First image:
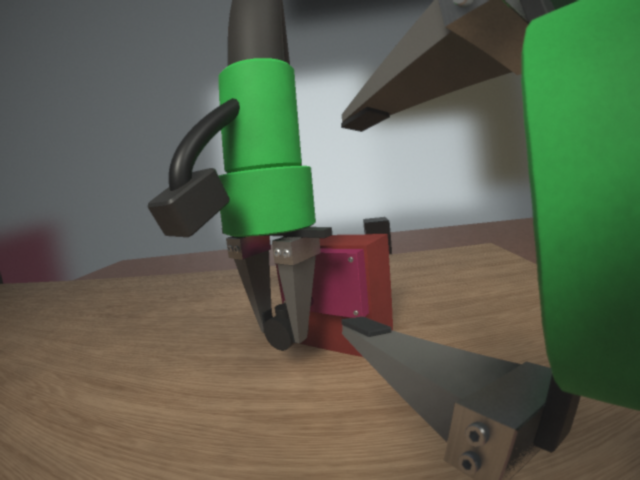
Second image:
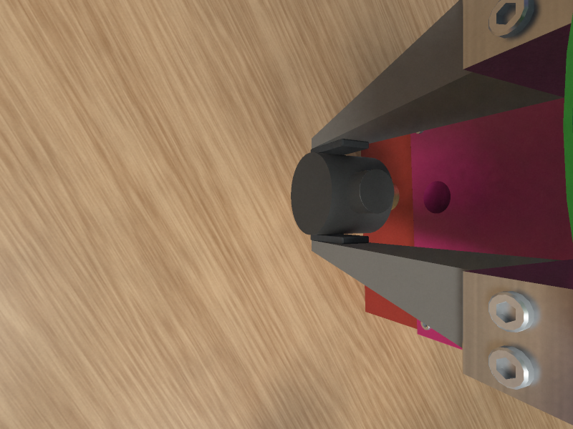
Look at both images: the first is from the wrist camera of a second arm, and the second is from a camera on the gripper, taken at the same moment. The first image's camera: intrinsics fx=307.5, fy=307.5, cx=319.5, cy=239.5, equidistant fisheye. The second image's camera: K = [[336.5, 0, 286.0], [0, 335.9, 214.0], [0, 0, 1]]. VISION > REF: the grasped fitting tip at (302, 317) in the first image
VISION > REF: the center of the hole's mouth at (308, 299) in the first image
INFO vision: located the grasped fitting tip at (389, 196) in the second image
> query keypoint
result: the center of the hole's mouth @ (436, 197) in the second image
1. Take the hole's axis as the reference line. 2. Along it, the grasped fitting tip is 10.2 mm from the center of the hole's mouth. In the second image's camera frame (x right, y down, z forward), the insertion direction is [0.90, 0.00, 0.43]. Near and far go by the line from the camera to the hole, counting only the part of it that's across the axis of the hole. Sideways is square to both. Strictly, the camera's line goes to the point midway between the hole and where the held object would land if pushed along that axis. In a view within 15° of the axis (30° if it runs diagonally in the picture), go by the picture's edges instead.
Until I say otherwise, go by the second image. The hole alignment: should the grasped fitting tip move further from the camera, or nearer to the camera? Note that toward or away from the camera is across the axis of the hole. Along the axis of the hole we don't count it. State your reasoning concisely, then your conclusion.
The second image: tip at (389, 196), hole at (436, 197)
The first image: tip at (302, 317), hole at (308, 299)
Let g be the gap along the axis, d the offset away from the second image's camera, and s the offset downward in the second image
s ≈ 0.2 mm
In the second image it looks 17.4 mm out along the axis: 0.65 g + 0.76 d = 17.4
In the first image it looks 11.3 mm across the axis (down is positive): 0.79 d + 0.62 s = 11.3
Solving: g = 10.2 mm, d = 14.1 mm
Answer: nearer
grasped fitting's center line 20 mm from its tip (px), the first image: (289, 327)
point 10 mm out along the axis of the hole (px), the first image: (301, 303)
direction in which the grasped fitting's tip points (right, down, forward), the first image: [0.54, -0.21, 0.81]
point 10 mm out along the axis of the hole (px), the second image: (416, 196)
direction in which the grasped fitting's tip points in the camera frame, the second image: [0.90, 0.00, 0.43]
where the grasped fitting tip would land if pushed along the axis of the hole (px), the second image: (407, 196)
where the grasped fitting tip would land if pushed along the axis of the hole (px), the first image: (308, 313)
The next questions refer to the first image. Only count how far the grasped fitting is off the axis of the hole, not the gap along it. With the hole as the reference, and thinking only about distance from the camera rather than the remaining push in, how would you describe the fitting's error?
Further from the camera than the target
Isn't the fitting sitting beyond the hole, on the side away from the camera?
Yes
